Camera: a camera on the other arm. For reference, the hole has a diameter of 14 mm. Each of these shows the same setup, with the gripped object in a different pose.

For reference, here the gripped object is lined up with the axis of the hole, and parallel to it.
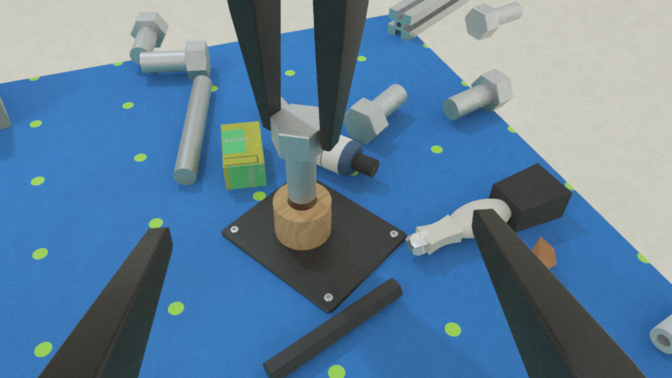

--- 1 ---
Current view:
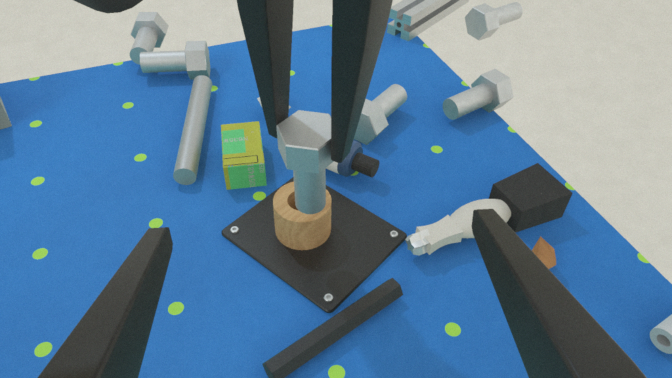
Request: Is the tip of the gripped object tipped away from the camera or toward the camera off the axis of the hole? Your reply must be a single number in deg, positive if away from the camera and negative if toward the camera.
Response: 3

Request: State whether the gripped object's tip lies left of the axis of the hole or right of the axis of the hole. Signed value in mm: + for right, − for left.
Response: 4

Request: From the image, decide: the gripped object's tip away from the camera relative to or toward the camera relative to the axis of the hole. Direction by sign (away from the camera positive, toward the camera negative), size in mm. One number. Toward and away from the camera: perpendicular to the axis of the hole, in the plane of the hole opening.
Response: -13
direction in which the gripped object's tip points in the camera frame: [-0.01, 0.69, 0.73]
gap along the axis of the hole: 11 mm

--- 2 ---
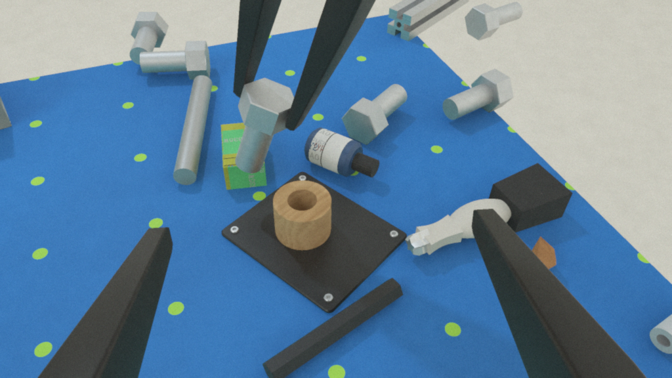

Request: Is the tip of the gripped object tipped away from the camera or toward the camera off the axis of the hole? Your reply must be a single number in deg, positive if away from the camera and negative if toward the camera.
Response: 3

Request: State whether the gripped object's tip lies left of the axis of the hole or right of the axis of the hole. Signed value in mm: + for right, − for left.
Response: -24

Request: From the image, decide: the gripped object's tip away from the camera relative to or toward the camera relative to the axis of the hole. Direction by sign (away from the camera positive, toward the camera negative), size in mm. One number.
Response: 23
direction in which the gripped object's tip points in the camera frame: [-0.34, 0.67, 0.66]
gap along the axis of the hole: 6 mm

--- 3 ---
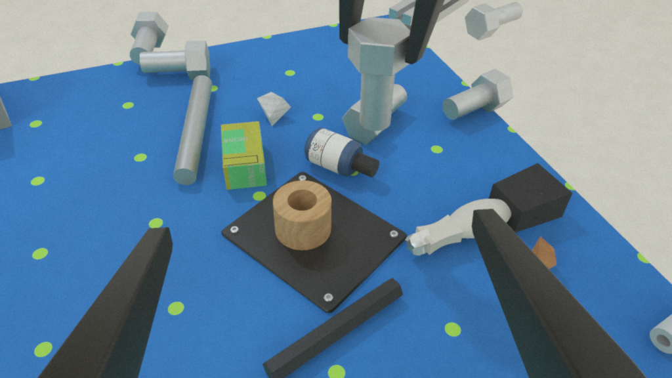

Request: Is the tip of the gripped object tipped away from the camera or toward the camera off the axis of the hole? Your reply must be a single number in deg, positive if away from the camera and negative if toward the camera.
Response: -1

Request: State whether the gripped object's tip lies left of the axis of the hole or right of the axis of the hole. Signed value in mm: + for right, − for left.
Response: 32

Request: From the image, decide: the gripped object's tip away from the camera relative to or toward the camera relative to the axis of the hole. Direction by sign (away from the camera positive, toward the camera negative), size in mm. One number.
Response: 10
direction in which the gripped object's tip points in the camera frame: [-0.01, 0.73, 0.69]
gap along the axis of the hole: 40 mm

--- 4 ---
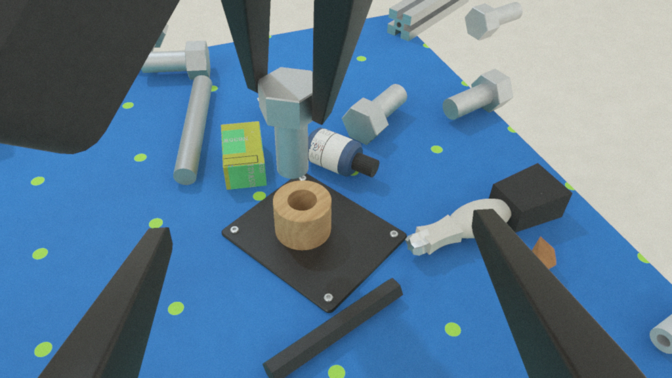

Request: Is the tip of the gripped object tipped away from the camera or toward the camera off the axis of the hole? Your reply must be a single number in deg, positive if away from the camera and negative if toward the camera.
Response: 0

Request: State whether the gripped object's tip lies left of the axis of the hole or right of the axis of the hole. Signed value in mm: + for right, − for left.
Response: -4

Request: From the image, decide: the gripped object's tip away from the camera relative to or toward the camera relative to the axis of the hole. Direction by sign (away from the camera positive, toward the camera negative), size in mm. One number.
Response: -6
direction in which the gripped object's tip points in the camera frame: [-0.03, 0.72, 0.69]
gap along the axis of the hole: 26 mm

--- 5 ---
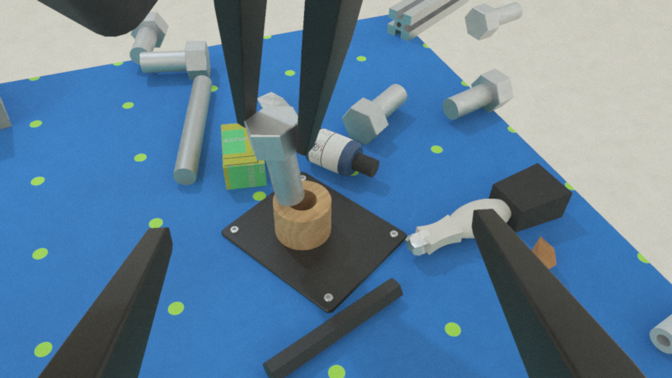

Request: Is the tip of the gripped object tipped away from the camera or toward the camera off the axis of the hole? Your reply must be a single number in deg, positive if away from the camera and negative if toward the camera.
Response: -4

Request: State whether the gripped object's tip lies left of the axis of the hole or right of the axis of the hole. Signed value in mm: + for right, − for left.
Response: -5

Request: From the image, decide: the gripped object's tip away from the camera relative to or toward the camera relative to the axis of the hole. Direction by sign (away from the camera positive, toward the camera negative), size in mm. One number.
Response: 0
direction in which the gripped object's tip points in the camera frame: [0.13, 0.75, 0.65]
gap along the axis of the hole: 3 mm
